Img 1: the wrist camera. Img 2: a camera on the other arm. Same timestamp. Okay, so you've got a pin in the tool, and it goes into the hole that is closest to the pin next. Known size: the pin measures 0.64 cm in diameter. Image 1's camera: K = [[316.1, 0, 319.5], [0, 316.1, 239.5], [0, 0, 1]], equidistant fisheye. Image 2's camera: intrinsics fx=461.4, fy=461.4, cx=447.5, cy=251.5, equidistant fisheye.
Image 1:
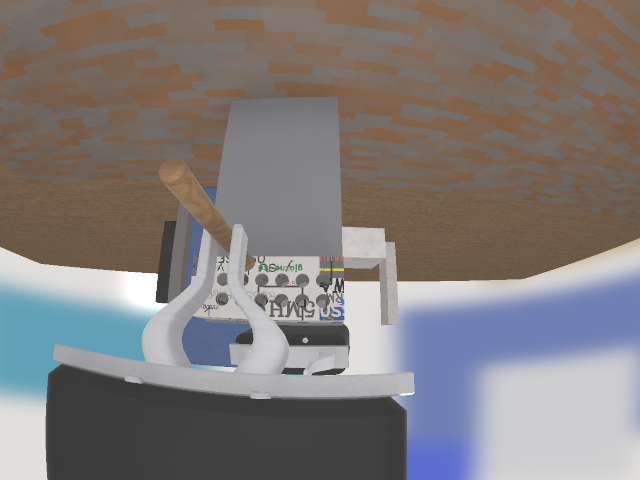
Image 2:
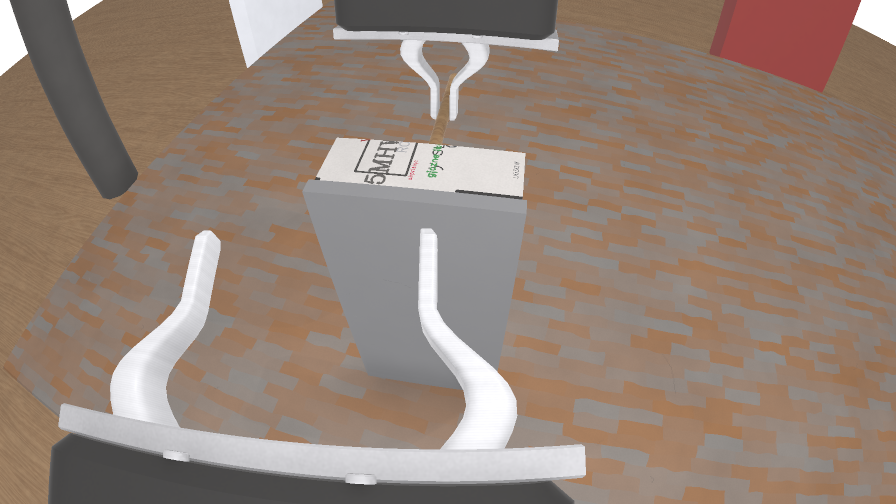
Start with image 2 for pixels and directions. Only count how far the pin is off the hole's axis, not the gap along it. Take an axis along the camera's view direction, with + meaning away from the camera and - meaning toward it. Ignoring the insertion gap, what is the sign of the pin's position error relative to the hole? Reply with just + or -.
+
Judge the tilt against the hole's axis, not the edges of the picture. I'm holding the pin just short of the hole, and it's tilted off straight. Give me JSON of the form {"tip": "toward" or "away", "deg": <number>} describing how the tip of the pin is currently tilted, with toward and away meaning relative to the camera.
{"tip": "toward", "deg": 2.7}
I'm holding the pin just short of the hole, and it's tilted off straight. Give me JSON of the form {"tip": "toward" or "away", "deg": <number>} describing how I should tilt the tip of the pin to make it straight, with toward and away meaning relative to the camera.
{"tip": "away", "deg": 2.7}
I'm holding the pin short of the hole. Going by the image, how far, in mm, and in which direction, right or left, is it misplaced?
0.7 mm, left
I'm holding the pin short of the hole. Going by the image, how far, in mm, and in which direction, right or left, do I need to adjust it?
0.7 mm, right
